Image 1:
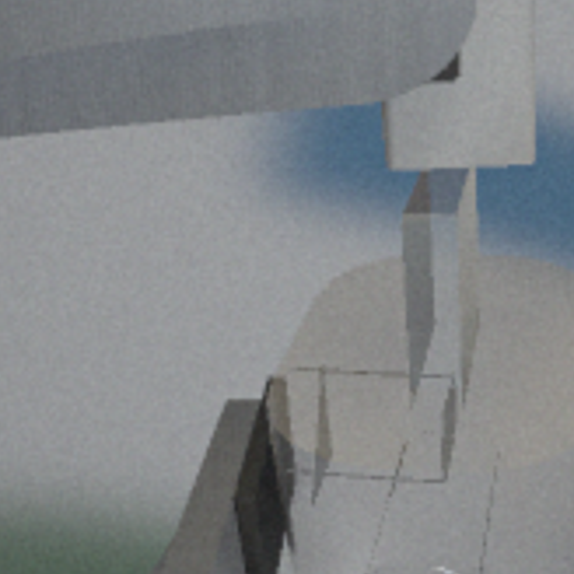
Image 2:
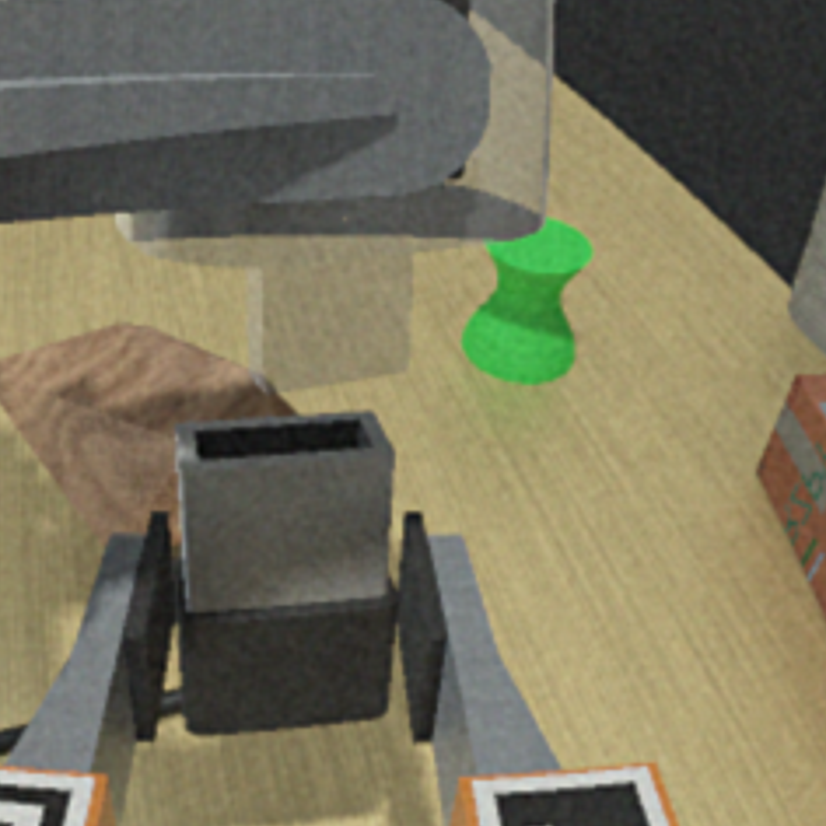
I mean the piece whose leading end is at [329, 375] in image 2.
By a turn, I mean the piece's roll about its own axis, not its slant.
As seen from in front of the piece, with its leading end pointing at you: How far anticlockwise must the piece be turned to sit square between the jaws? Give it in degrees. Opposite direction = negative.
8
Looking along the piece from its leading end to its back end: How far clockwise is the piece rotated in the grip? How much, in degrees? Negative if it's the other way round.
8
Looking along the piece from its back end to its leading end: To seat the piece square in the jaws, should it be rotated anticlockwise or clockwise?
clockwise
